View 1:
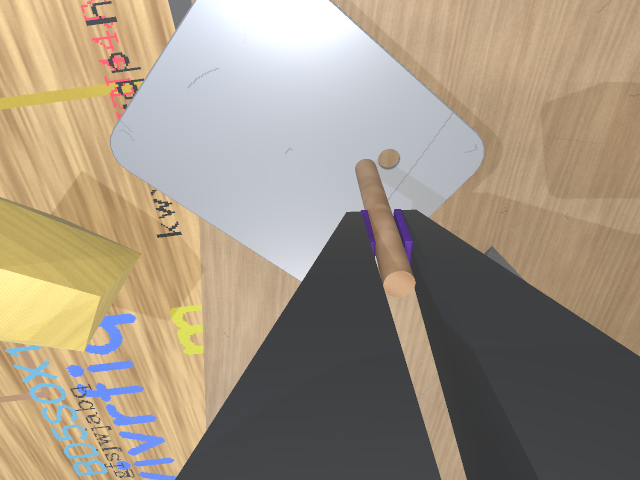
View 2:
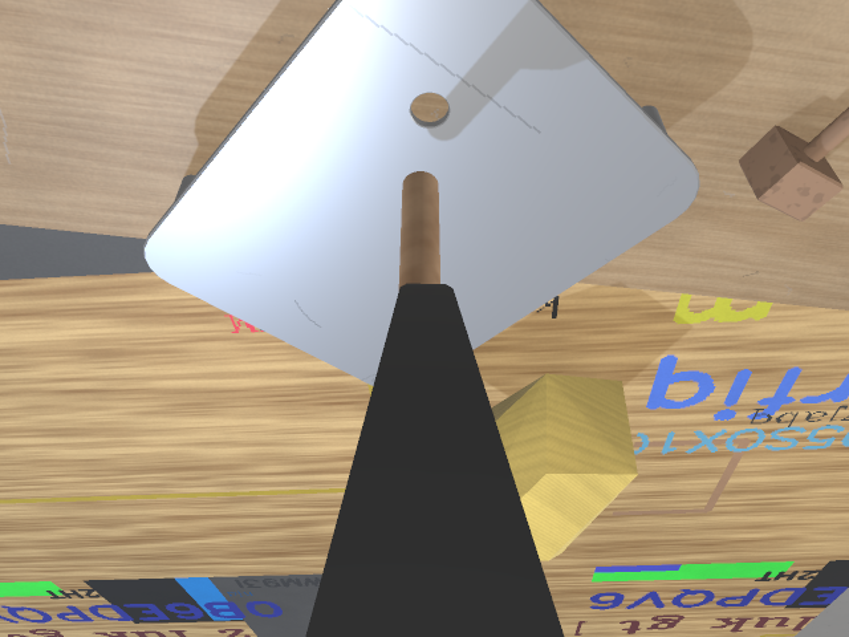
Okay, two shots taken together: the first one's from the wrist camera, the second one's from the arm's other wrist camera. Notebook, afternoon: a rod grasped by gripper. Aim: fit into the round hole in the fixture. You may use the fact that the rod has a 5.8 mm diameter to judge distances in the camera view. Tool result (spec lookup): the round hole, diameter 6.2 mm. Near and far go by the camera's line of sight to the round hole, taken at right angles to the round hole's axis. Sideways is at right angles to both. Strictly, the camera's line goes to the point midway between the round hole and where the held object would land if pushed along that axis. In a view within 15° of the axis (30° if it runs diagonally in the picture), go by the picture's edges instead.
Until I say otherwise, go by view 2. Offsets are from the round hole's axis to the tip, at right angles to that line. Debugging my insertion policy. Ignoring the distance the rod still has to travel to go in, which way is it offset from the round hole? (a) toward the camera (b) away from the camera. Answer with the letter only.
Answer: b
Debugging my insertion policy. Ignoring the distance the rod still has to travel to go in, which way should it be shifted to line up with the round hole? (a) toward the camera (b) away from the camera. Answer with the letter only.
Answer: a
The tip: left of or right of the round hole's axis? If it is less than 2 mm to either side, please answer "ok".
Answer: ok
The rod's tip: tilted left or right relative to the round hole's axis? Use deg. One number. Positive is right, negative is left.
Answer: 0
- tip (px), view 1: (365, 168)
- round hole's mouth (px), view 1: (389, 159)
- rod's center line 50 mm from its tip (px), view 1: (396, 273)
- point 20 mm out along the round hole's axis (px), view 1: (401, 188)
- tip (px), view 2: (420, 185)
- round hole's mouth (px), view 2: (429, 110)
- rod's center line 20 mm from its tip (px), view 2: (419, 275)
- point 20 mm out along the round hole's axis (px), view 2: (430, 189)
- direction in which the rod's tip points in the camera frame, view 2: [0.00, -0.75, 0.66]
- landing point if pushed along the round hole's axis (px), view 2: (420, 152)
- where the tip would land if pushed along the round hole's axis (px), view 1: (362, 156)
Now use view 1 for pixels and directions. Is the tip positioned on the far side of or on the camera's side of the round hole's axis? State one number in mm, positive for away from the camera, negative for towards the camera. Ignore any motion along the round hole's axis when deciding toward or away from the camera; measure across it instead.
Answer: -4
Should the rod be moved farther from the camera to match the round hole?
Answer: Yes
